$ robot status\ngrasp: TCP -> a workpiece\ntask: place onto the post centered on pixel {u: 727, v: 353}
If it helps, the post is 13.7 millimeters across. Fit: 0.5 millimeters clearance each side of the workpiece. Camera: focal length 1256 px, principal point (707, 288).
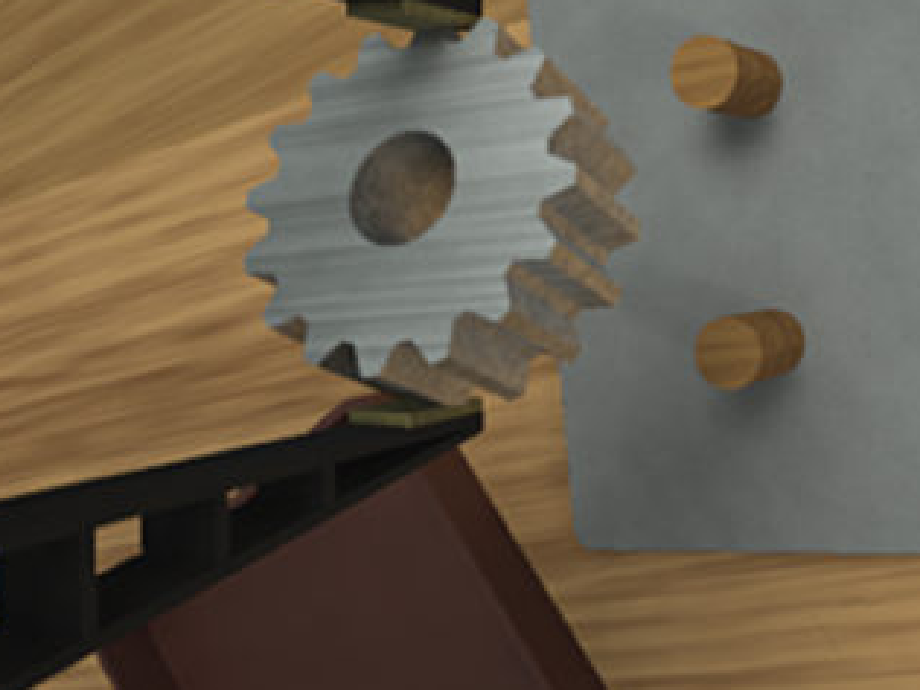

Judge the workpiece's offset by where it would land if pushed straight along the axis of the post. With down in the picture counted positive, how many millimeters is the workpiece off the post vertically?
-22.2 mm

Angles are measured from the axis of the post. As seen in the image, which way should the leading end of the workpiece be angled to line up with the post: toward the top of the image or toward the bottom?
top

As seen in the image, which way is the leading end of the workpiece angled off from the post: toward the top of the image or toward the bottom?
bottom

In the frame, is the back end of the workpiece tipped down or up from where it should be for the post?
up

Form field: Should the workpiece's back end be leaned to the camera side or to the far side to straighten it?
The back end should be leaned 4° to the far side.
